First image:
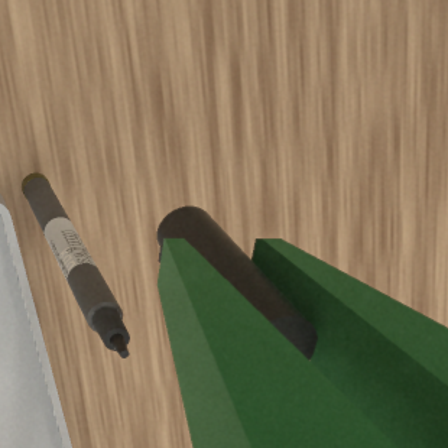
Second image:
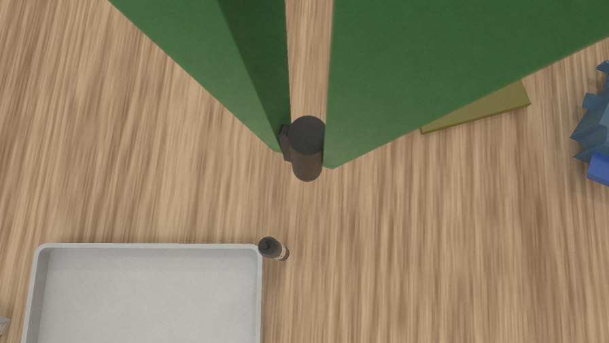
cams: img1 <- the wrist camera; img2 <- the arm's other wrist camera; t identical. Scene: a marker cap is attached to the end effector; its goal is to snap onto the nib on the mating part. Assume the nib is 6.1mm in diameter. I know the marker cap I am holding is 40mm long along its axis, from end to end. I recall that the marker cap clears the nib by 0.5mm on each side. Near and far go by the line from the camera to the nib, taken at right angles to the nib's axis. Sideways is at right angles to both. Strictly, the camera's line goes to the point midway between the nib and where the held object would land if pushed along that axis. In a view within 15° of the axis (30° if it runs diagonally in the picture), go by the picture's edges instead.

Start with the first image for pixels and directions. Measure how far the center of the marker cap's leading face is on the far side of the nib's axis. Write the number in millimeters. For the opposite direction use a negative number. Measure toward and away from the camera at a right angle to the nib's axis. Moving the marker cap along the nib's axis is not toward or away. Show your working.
Leading end at (184,230), nib at (124,354)
Gap along the axis ≈ 4.4 mm
Pushed straight on, it lands at (176,221)
Its miss has a component of 88.8 px towards the camera
Scale that way ≈ 4.35 px/mm
Offset = 88.8 / 4.35 = 20.4 mm
Answer: -20.4
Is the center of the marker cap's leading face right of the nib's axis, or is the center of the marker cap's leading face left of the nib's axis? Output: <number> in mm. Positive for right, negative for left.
22.3
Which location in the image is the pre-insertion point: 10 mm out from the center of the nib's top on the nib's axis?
(139,381)
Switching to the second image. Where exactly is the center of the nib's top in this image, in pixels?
(263,245)
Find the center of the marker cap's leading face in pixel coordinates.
(307,167)
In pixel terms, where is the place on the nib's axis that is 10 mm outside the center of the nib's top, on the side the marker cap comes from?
(260,243)
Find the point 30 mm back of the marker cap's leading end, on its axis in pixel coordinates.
(307,144)
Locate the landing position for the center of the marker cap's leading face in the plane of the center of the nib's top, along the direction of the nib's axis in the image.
(307,169)
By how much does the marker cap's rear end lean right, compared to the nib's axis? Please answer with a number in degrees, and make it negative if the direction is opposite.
1
